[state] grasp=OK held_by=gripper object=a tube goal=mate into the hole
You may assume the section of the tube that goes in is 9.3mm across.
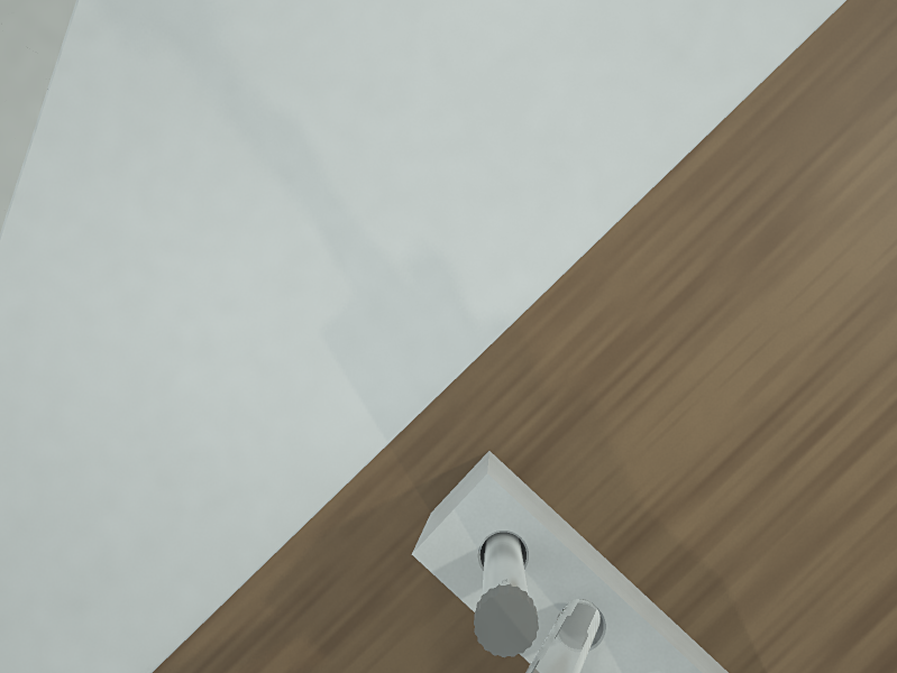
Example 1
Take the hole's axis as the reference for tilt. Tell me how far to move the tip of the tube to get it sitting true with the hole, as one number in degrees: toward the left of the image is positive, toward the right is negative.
13°

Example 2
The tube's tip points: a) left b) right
b

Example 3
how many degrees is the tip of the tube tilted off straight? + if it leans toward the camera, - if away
-5°

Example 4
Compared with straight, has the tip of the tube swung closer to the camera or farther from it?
farther

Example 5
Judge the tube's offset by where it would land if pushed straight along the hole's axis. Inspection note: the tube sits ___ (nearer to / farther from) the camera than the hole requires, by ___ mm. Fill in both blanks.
Nearer to, 3.7 mm

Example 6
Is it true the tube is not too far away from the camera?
Yes
